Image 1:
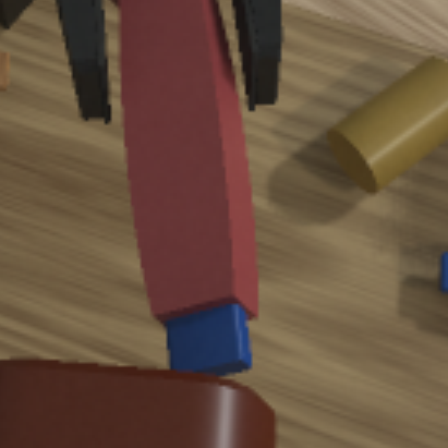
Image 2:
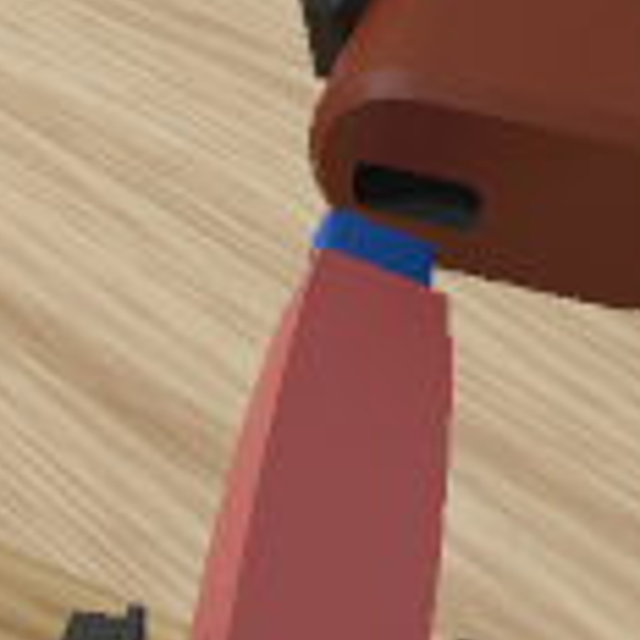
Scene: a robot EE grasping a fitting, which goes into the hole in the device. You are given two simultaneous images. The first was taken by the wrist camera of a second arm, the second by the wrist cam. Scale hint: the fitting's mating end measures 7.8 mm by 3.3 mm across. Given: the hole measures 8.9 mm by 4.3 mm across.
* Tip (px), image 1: x=211, y=373
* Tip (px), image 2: x=375, y=241
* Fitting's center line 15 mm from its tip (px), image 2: x=344, y=422
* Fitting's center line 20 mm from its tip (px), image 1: x=190, y=185
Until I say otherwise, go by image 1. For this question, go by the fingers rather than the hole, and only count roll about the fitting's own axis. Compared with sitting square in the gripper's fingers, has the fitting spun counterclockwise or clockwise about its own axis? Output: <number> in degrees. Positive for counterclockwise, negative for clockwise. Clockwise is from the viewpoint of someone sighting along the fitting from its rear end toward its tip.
-22
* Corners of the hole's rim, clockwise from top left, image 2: x=353, y=158, x=482, y=187, x=479, y=234, x=352, y=205
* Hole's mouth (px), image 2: x=416, y=196
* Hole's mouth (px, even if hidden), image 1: x=190, y=405
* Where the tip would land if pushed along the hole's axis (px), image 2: x=391, y=203
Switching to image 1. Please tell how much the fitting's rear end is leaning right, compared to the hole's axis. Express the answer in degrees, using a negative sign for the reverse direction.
-10
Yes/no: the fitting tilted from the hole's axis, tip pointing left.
No
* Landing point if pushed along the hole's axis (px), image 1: x=209, y=411
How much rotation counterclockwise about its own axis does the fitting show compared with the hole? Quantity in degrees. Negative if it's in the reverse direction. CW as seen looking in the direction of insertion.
-22
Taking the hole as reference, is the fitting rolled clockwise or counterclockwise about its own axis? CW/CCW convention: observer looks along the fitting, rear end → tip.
Clockwise
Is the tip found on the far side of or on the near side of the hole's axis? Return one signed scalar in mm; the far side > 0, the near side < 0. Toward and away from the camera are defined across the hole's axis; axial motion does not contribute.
1
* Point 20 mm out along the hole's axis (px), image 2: x=321, y=428
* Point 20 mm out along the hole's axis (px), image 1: x=205, y=211
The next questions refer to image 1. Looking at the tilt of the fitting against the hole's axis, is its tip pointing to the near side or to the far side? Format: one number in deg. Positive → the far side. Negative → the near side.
1
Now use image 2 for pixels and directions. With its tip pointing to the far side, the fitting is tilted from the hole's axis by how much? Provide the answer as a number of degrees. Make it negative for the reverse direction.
4
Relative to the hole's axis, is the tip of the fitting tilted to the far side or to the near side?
Far side
